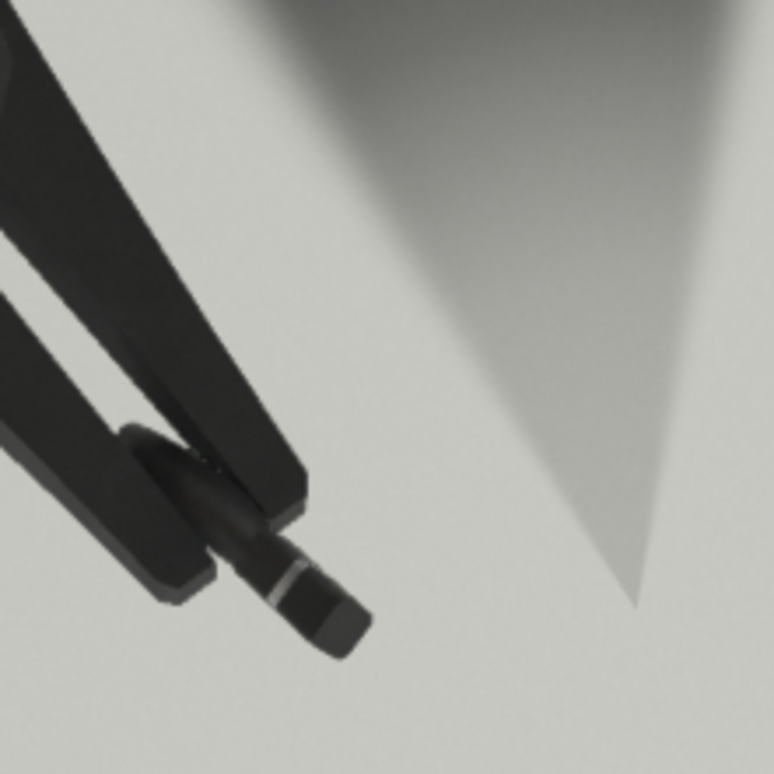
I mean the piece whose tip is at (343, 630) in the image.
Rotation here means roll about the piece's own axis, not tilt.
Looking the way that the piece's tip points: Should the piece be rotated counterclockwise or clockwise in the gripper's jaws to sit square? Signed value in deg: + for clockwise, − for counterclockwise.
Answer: -23

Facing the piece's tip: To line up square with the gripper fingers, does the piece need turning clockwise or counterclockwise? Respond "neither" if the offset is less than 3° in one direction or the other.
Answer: Clockwise

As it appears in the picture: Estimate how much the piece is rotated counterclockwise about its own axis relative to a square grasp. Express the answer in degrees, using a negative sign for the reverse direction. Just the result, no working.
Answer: +23
